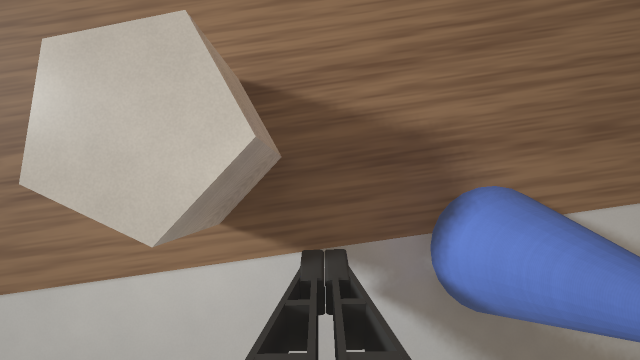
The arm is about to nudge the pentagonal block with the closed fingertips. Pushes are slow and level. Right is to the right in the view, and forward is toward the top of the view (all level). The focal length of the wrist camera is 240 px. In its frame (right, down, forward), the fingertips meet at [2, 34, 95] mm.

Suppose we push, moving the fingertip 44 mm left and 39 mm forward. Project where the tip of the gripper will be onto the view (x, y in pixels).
[214, 167]

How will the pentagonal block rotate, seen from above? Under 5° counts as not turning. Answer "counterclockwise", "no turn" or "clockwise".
no turn

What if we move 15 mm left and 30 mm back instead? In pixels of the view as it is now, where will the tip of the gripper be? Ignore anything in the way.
[285, 343]

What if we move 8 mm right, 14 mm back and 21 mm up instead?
[351, 334]

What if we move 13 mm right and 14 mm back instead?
[358, 302]

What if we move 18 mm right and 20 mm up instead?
[381, 286]
